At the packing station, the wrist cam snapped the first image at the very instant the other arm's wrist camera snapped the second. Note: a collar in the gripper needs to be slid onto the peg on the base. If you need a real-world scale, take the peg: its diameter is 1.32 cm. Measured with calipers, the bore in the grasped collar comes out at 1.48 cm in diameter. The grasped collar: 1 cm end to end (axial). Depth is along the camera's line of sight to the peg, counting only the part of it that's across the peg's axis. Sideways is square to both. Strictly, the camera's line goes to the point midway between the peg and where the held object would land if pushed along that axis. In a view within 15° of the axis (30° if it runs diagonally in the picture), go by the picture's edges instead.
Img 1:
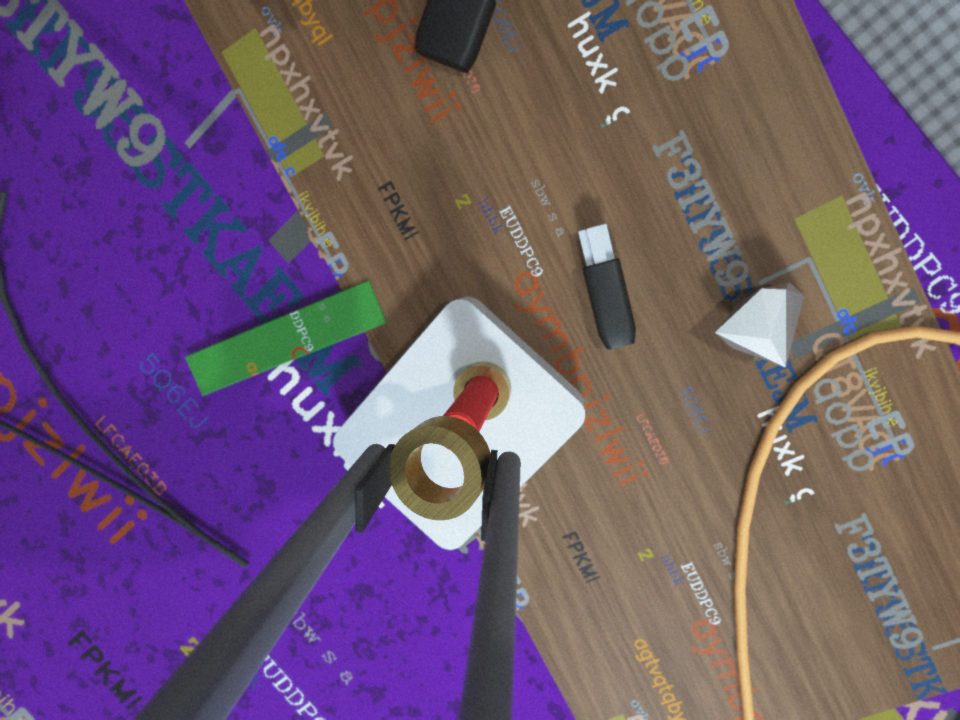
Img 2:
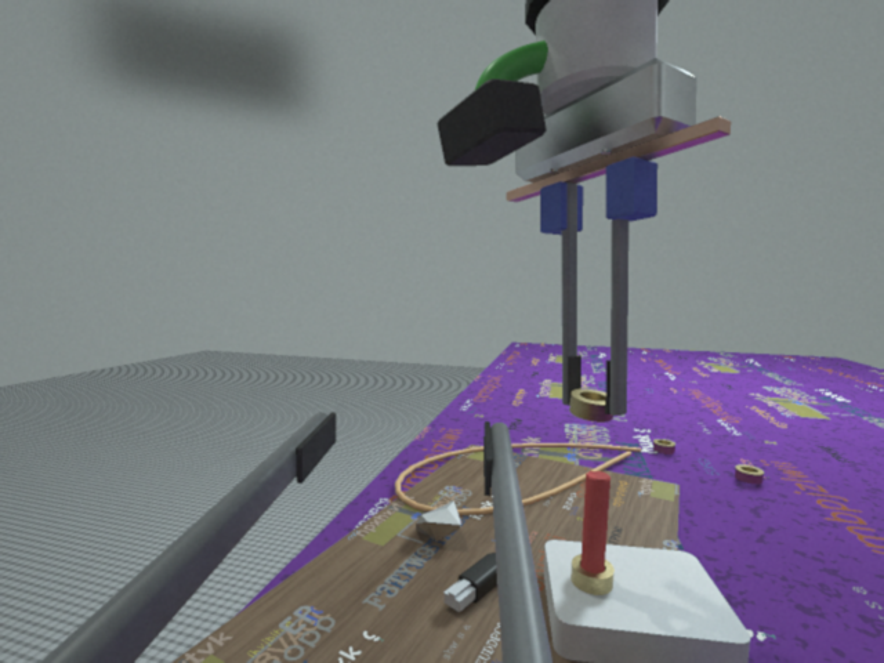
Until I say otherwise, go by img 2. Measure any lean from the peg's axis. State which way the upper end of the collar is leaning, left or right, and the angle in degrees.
Right, 5 degrees

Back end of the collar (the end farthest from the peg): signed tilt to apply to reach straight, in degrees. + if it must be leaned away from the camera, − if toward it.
5°

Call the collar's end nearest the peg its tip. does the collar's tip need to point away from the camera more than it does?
no

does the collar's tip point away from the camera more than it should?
yes

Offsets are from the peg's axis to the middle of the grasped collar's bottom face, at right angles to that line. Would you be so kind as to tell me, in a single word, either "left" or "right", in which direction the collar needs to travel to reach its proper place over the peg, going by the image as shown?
right
